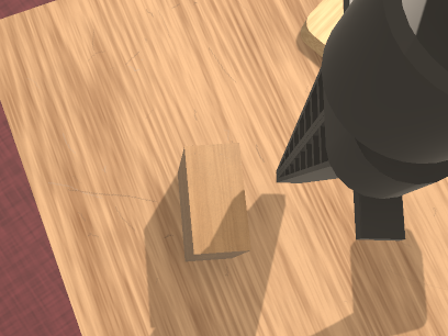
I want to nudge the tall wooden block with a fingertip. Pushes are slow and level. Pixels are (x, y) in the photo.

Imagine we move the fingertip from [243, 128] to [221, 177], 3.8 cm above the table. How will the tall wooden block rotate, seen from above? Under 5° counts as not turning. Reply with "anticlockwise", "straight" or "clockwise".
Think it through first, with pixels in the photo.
In the photo, it goes mostly down.
The center of mass is at [210, 207].
The push's line passes through the center of mass.
Pushing down, through the center of mass, slides it with almost no turn.
Answer: straight
